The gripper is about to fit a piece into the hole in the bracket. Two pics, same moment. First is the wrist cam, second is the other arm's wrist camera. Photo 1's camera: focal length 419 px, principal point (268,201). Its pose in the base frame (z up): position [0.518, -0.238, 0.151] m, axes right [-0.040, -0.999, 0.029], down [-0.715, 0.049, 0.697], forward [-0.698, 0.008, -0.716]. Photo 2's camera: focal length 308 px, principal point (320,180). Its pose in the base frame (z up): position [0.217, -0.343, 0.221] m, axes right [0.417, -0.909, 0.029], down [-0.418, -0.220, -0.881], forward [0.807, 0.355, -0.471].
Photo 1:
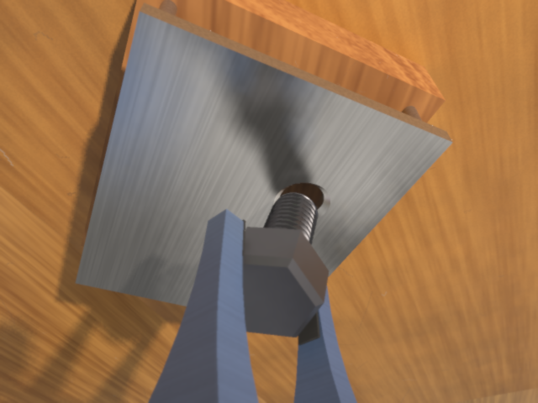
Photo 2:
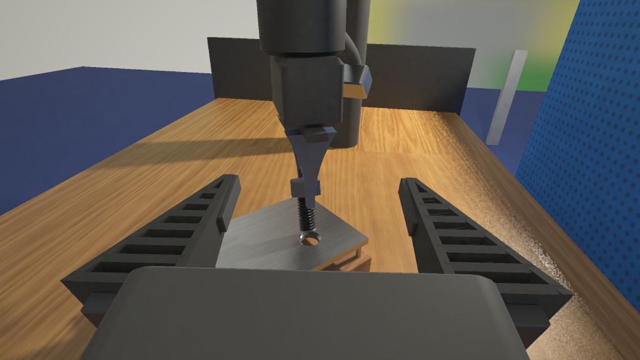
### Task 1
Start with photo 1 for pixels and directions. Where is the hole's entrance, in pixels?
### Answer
(302,203)
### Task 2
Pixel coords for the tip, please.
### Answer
(295,212)
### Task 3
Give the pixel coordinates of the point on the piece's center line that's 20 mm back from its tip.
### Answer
(284,244)
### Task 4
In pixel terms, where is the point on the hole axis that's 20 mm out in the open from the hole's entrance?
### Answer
(307,247)
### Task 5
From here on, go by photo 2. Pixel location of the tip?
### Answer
(308,229)
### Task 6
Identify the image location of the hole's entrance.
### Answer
(309,238)
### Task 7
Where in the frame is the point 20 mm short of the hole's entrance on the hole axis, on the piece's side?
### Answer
(310,219)
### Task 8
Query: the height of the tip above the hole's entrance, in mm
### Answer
6.6
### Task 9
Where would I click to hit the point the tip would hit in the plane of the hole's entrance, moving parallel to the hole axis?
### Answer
(308,235)
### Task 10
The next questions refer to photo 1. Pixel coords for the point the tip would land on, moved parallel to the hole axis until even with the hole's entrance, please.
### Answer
(293,198)
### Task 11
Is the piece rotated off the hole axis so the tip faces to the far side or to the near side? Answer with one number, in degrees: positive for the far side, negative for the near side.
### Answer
18
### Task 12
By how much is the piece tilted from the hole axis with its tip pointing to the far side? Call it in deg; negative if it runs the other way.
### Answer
18
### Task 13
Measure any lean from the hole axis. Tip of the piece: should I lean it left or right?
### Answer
Left.
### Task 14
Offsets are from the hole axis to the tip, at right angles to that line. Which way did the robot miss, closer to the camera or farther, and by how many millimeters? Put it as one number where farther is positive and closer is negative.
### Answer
-2.9 mm
